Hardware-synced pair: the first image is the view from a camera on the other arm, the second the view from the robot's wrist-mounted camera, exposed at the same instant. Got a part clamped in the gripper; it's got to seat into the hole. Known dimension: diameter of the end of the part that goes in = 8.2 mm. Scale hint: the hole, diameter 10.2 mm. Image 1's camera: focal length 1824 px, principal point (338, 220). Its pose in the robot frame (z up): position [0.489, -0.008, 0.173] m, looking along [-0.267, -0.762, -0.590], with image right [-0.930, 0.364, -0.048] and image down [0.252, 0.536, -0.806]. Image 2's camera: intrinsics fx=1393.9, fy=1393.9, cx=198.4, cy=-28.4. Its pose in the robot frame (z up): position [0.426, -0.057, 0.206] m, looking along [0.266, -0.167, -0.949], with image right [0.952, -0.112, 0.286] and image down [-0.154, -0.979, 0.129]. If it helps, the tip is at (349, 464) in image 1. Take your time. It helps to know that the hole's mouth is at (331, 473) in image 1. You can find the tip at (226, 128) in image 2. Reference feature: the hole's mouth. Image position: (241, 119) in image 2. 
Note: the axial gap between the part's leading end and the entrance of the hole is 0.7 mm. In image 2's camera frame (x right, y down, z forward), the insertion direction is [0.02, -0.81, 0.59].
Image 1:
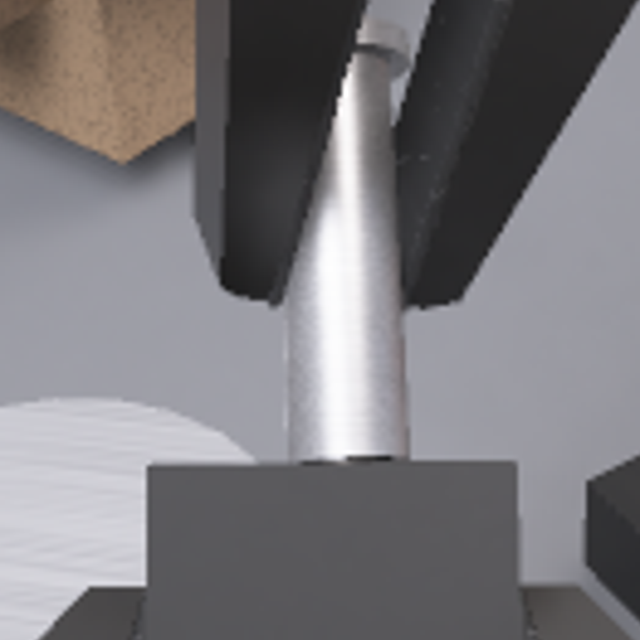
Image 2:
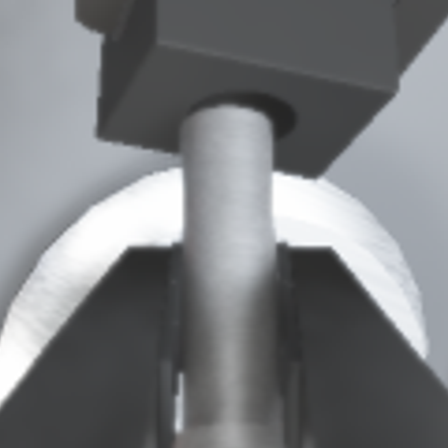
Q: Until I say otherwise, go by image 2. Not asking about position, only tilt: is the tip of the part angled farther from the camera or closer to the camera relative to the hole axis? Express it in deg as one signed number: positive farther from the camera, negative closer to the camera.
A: -2

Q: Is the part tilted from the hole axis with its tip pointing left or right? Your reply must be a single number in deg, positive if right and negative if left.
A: -1

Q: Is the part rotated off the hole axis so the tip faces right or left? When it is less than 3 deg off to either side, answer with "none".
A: none
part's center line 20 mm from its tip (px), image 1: (337, 179)
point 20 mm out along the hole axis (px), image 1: (329, 183)
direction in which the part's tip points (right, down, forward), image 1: [0.04, 0.97, -0.25]
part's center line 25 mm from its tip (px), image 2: (231, 403)
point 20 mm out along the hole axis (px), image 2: (242, 329)
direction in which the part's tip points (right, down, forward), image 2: [-0.01, -0.83, 0.56]
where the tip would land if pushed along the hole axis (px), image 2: (226, 121)
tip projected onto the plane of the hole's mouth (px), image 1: (349, 474)

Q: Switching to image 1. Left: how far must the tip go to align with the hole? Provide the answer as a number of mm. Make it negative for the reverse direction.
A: 1.2

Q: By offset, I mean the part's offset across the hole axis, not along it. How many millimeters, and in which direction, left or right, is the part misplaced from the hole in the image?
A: 1.2 mm, right
